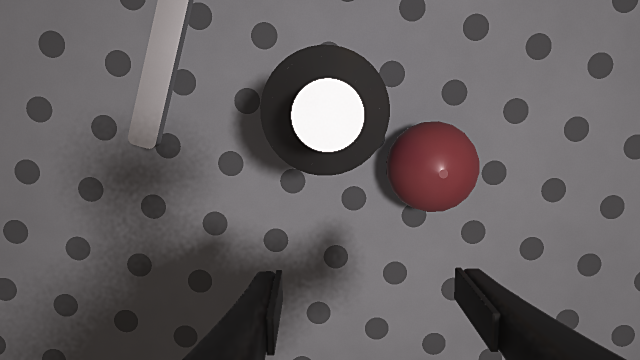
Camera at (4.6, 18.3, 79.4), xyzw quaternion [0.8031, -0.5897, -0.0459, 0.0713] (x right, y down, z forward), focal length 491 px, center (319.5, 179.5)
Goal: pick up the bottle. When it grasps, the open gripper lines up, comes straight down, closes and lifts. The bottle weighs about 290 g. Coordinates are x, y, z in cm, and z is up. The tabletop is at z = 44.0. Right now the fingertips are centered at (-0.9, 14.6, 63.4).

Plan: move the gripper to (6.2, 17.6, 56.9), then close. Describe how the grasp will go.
It slips out as the fingers close.

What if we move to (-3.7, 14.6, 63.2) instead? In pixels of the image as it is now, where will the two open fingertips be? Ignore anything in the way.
(260, 354) and (426, 352)

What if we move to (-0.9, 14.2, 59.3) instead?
(298, 251) and (437, 250)
